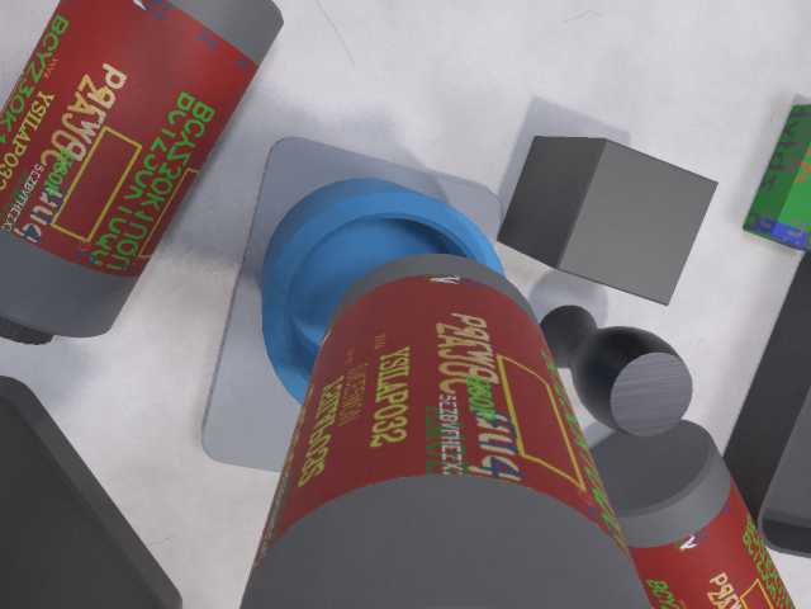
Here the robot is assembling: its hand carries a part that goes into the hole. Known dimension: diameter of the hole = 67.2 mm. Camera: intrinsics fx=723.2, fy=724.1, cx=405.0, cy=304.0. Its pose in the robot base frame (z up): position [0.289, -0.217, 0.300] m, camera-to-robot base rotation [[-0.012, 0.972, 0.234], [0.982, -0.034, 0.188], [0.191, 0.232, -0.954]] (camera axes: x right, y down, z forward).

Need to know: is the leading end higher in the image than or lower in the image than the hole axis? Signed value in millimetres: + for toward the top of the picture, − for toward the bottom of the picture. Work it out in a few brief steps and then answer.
Leading end at (432, 356), hole at (390, 317)
Gap along the axis ≈ 37.4 mm
Pushed straight in, it lands at (407, 323)
Its miss has a component of 6.1 px toward the bottom of the picture
Scale that way ≈ 2.85 px/mm
Offset = 6.1 / 2.85 = 2.1 mm
=> -2.1
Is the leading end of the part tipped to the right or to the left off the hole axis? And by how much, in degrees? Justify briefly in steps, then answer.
Leading end at (432, 356)
50 mm back along its center line: (435, 450)
If it were straight, that would be at (482, 423)
The difference has a component of 44.5 px to the left
At about 4.3 px/mm, that's 44.5 / 4.3 = 10.3 mm
Its rear end leans asin(10.3 / 50) = 12° that way, so its leading end points to the right
=> 12 degrees right
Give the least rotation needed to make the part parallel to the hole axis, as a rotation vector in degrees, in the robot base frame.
[-12, -8, 0]
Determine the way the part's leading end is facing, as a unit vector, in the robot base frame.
[-0.13, 0.21, -0.97]
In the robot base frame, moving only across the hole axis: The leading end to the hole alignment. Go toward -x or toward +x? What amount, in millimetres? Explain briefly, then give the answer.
Move to the right ≈ -6.0 mm, along [-0.01, 1.00, 0.00]
Move toward the bottom of the picture ≈ -2.1 mm, along [1.00, 0.01, 0.00]
x: -6.0 × -0.01 + -2.1 × 1.0 = -2.0 mm
=> 2.0 mm -x
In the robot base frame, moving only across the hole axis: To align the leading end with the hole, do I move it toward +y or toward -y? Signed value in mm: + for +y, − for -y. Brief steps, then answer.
Move to the right ≈ -6.0 mm, along [-0.01, 1.00, 0.00]
Move toward the bottom of the picture ≈ -2.1 mm, along [1.00, 0.01, 0.00]
y: -6.0 × 1.0 + -2.1 × 0.01 = -6.0 mm
=> -6.0
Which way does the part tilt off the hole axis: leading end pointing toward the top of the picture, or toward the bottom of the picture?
up
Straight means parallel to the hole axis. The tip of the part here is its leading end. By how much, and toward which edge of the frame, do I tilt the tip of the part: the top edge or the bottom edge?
8° toward the bottom edge
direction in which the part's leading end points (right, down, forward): [0.02, -0.36, 0.93]
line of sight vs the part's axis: 25 degrees
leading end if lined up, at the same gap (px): (412, 350)
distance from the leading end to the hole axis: 6.4 mm
